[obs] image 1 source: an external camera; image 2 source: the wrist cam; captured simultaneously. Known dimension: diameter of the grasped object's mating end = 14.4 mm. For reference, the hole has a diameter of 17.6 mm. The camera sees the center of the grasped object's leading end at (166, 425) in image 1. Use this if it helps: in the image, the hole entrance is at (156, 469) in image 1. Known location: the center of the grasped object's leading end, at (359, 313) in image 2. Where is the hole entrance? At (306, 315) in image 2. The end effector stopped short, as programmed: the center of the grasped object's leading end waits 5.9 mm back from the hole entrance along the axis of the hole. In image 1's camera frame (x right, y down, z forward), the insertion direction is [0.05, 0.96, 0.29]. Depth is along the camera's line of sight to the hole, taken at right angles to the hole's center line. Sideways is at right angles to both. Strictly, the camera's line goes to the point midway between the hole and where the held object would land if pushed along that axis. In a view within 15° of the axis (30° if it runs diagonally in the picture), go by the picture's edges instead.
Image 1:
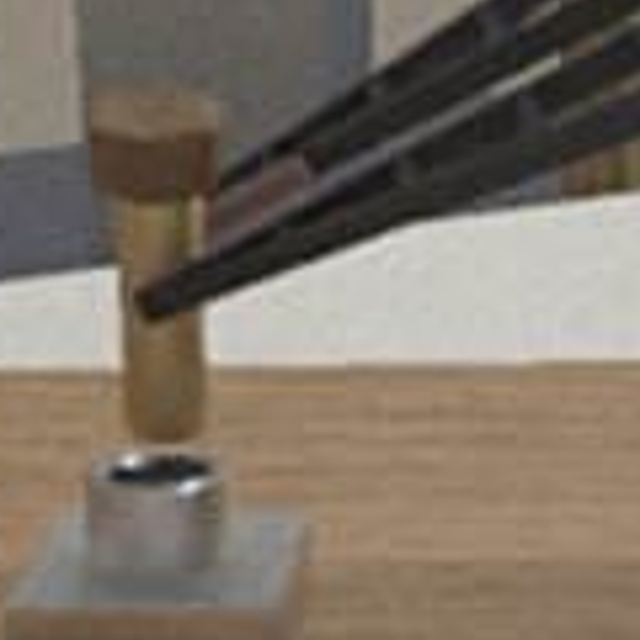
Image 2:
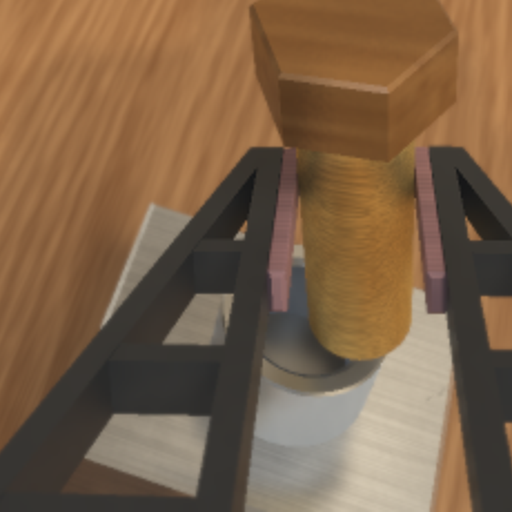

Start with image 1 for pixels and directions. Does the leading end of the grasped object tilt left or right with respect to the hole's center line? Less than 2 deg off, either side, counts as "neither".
neither

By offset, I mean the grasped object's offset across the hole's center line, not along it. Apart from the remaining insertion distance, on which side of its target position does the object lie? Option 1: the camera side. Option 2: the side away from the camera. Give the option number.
2

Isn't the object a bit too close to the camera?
No

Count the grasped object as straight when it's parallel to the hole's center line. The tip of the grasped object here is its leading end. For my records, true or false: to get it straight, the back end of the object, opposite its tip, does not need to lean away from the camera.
False

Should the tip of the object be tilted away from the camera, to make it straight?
No
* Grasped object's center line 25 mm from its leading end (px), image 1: (161, 292)
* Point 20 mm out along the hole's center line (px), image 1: (151, 354)
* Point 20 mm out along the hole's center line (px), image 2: (334, 233)
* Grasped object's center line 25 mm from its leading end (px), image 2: (356, 200)
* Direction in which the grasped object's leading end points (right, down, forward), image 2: [0.09, 0.76, 0.65]
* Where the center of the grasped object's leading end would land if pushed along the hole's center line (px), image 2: (350, 336)
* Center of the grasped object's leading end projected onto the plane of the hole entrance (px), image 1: (168, 459)
